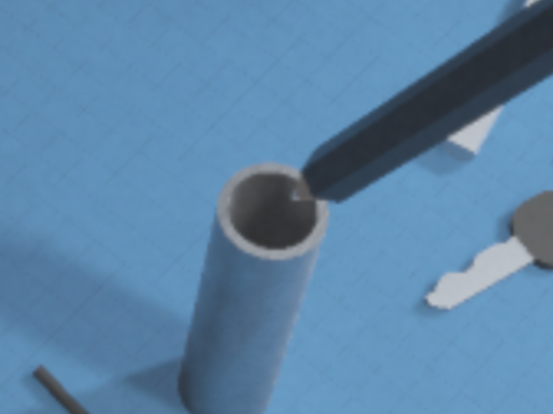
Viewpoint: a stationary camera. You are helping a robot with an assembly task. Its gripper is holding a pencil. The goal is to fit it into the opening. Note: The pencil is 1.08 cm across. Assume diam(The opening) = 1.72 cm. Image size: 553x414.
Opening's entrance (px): (272, 210)
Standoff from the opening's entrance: 10.6 mm
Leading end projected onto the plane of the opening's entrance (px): (286, 225)
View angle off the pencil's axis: 32°
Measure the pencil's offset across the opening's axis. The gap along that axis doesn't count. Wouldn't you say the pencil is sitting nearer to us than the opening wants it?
Yes
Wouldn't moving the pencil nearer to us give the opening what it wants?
No
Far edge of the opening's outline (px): (283, 173)
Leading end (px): (294, 197)
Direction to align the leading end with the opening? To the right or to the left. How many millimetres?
Left, 3.2 mm
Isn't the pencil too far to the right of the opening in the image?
Yes
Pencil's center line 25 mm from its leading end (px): (359, 155)
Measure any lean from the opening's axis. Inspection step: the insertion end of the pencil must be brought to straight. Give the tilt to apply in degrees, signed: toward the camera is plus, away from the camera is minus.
7°
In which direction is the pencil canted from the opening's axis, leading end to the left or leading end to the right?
Left
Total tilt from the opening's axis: 22°
